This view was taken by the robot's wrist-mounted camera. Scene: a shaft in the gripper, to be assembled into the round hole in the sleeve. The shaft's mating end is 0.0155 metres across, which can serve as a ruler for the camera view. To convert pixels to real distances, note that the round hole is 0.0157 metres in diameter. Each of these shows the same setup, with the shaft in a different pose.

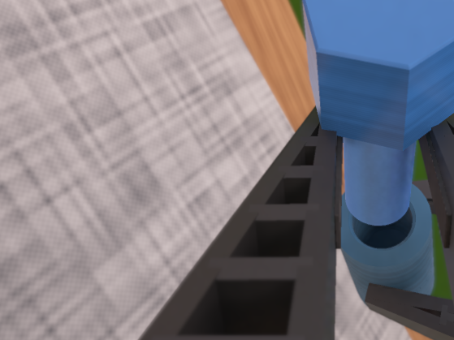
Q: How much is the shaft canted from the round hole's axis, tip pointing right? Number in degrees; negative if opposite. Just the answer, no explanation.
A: -8
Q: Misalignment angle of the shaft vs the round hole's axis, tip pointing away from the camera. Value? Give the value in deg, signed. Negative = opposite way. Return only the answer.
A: -6
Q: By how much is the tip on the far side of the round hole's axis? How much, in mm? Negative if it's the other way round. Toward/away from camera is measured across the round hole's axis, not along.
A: 0.0
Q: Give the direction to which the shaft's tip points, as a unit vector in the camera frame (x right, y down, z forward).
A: [0.03, 0.72, 0.69]

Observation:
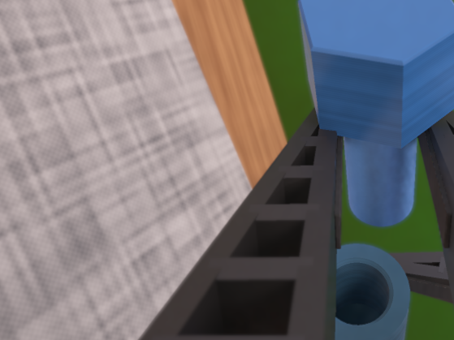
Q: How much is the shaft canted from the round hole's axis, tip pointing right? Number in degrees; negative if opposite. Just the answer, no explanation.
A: 2
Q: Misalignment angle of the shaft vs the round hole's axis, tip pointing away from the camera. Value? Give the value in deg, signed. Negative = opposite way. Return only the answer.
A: -1
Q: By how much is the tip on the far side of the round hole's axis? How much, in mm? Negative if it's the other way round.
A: 15.6
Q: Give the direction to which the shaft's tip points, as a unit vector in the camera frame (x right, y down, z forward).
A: [0.07, 0.73, 0.68]

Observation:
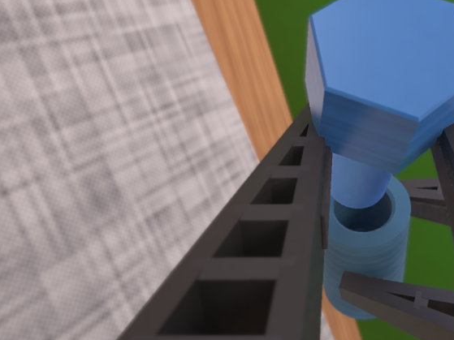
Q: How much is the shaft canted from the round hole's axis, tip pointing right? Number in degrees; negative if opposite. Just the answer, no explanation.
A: -7
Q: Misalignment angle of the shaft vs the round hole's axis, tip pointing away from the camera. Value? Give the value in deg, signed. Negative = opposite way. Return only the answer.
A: 13
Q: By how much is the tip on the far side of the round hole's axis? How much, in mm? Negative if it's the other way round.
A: -0.6
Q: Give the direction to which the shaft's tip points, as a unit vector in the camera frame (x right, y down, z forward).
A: [-0.08, 0.55, 0.83]

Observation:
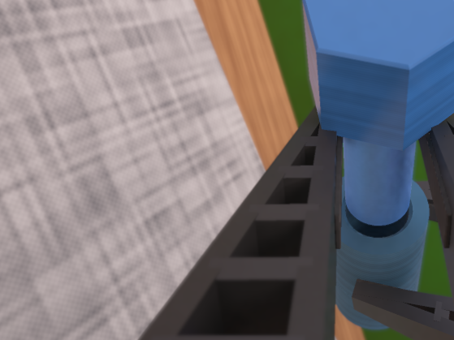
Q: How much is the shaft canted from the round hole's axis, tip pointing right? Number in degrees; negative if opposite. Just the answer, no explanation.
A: 0
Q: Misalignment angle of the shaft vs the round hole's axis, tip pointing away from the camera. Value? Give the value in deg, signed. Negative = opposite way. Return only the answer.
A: 0
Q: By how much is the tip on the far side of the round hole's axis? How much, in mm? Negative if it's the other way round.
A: 0.0
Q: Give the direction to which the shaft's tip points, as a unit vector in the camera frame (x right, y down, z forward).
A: [0.03, 0.72, 0.69]

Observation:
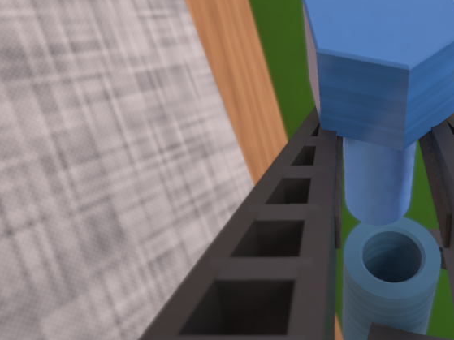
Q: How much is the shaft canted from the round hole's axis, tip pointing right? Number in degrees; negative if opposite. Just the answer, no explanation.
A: 1
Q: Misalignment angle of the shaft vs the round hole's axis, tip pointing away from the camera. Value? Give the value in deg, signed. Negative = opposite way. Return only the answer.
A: 5
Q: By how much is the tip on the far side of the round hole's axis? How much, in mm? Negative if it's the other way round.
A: 1.1
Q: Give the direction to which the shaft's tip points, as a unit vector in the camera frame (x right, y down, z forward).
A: [0.03, 0.72, 0.69]

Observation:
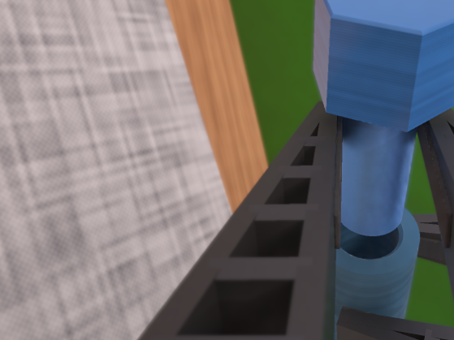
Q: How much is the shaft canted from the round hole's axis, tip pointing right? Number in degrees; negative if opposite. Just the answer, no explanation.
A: 0
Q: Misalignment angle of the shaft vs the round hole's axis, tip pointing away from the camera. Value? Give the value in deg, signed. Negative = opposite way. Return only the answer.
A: 0
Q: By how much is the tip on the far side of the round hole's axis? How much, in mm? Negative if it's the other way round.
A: 0.0
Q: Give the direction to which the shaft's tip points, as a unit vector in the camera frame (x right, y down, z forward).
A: [-0.05, 0.83, 0.55]

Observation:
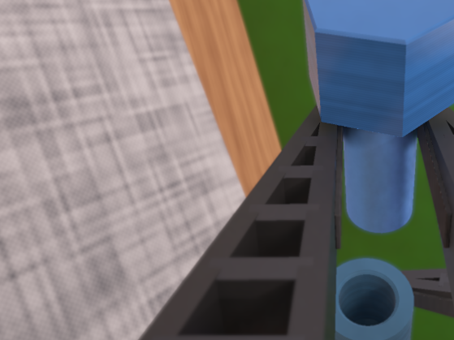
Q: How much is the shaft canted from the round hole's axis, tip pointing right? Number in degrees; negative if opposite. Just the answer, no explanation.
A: 1
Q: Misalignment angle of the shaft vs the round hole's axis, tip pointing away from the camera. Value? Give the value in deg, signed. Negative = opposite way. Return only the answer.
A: 0
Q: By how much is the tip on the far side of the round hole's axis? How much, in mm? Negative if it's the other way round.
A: 1.5
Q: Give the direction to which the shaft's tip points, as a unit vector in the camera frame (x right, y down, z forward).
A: [0.04, 0.80, 0.60]

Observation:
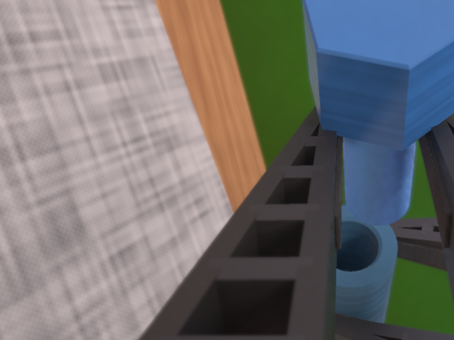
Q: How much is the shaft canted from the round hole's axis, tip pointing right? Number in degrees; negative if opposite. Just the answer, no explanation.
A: 3
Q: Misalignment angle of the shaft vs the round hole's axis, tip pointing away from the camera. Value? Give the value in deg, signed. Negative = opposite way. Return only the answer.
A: 5
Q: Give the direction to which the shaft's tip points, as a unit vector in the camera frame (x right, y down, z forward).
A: [0.03, 0.72, 0.69]
